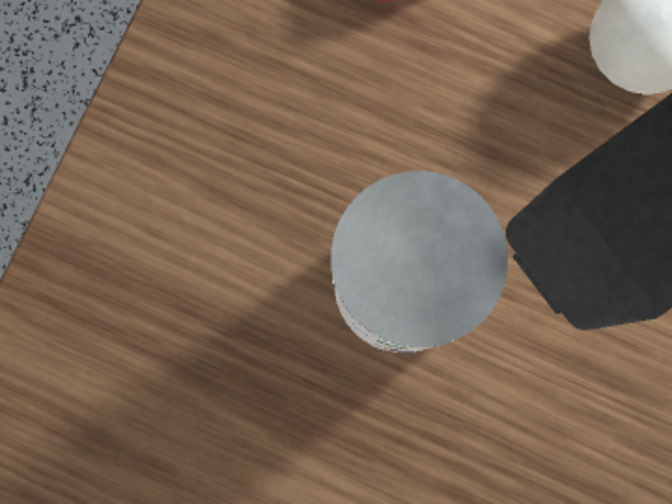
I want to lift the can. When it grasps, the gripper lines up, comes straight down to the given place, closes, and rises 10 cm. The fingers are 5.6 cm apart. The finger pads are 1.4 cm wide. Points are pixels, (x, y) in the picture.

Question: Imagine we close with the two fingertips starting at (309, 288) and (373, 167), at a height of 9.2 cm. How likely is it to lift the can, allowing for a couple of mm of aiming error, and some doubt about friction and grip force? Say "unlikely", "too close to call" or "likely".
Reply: unlikely
